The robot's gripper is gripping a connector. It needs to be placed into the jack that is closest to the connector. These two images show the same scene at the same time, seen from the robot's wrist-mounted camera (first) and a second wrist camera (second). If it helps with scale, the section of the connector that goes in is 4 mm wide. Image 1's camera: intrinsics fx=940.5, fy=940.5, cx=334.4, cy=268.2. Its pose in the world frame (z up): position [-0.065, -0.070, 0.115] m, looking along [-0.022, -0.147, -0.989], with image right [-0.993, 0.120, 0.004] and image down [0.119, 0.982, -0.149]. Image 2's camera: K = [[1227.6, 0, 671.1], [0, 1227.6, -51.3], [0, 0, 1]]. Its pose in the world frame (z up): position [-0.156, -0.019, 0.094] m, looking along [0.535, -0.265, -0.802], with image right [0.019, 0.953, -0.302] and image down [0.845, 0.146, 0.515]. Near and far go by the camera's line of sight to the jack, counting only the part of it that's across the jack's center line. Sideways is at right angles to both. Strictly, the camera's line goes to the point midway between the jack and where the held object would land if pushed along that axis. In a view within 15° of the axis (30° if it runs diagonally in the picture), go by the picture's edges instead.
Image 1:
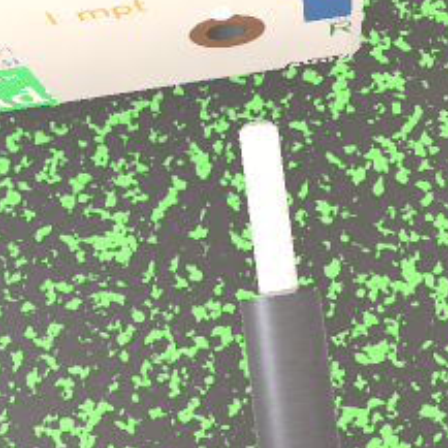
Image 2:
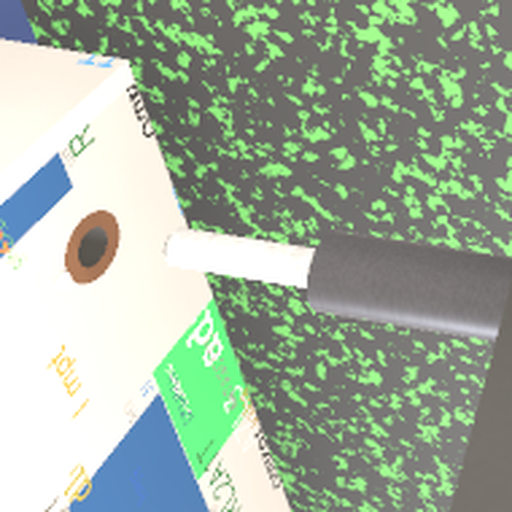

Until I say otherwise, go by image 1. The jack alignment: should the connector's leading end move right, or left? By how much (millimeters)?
left, 1.6 mm

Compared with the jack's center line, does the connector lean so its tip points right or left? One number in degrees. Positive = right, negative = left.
1

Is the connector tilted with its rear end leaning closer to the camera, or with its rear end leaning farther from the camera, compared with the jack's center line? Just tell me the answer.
farther

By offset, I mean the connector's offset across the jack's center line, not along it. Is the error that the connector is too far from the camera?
Yes

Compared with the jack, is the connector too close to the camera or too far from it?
Too far
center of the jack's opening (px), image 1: (227, 31)
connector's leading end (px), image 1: (257, 124)
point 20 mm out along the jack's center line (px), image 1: (256, 218)
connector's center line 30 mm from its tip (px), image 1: (295, 414)
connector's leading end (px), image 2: (171, 245)
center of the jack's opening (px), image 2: (92, 247)
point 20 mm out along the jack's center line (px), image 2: (249, 281)
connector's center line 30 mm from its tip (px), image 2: (435, 288)
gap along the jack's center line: 9.9 mm
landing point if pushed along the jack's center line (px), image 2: (95, 229)
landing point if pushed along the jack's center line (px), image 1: (243, 33)

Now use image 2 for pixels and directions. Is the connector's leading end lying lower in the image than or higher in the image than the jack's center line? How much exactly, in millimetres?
higher, 1.8 mm

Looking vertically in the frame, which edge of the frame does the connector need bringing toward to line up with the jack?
The bottom edge
